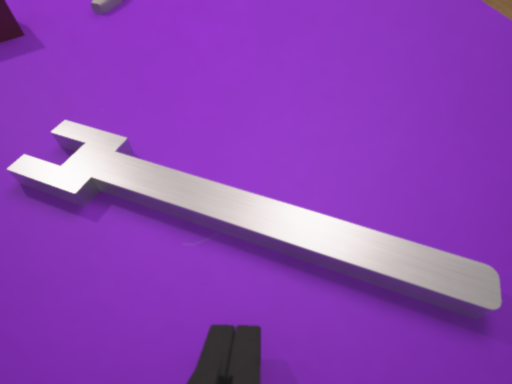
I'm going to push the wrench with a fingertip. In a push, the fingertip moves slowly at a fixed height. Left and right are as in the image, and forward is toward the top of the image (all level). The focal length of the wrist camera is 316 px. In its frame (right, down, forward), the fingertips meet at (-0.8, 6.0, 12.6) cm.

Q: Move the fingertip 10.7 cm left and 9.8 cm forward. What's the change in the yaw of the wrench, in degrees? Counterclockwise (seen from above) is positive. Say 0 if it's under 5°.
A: -10

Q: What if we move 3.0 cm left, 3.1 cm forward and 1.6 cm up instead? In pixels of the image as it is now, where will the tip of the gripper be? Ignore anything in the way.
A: (163, 254)
